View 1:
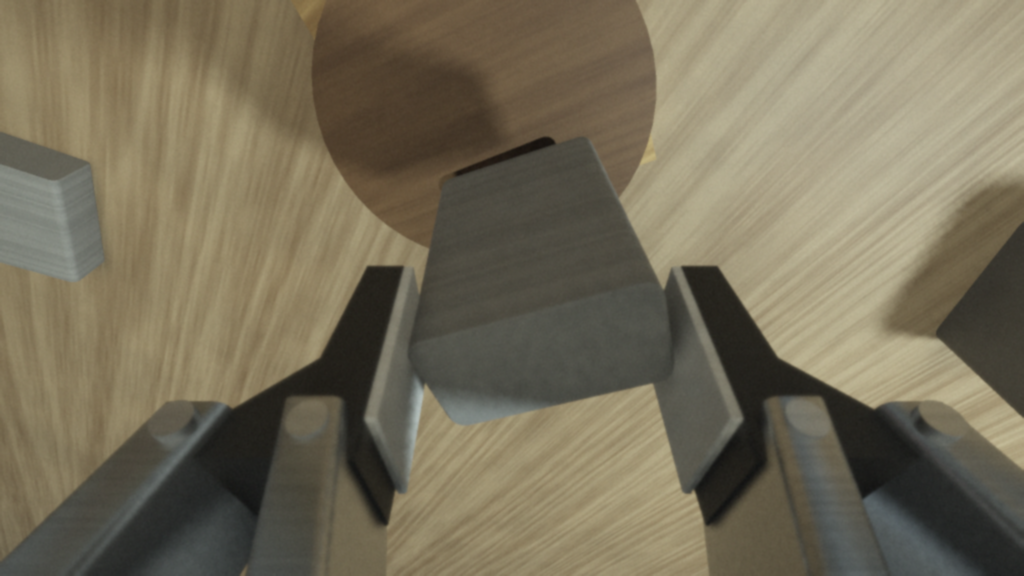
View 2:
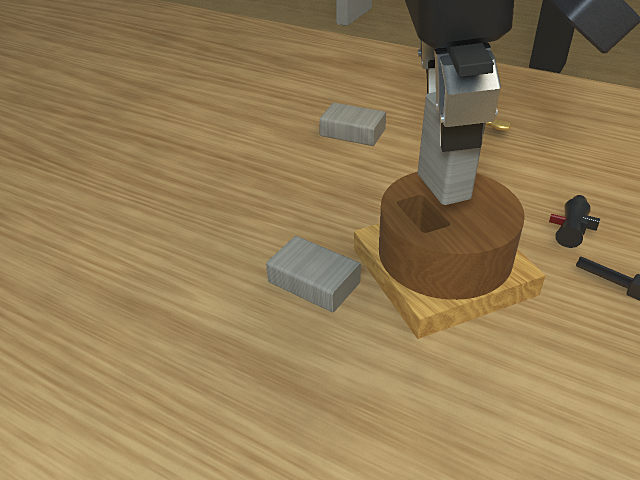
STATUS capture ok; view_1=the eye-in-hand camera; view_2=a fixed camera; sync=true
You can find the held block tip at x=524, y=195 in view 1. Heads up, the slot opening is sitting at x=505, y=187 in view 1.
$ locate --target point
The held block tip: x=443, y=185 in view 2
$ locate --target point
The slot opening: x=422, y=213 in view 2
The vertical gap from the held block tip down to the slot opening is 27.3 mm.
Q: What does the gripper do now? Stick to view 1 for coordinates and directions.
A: Tilt the held block's back end 2° left, pivoting on its leading end. Twist it 4° counterclockwise, as seen from its back end. Move the held block 6 mm left and 11 mm away from the camera. Then slide it straight in.
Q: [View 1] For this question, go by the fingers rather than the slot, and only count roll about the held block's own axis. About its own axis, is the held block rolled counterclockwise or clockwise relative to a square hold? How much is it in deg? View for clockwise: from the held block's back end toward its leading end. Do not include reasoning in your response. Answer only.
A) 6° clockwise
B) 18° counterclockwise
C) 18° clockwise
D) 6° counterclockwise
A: B
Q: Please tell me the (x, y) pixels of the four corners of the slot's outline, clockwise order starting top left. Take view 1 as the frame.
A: x=434, y=179, x=552, y=132, x=574, y=196, x=464, y=235
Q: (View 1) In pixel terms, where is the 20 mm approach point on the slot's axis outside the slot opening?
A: x=504, y=218
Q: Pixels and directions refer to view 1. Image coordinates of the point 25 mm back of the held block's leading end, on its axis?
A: x=530, y=247
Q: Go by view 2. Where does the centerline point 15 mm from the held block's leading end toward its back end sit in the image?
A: x=446, y=166
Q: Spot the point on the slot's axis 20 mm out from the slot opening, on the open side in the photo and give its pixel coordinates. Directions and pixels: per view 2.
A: x=425, y=189
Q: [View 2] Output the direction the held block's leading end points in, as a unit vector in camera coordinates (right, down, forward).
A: [0.02, 0.74, 0.67]
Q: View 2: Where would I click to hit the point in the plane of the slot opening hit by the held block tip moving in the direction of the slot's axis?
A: x=439, y=217
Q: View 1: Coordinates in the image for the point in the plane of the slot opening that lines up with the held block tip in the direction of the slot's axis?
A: x=523, y=156
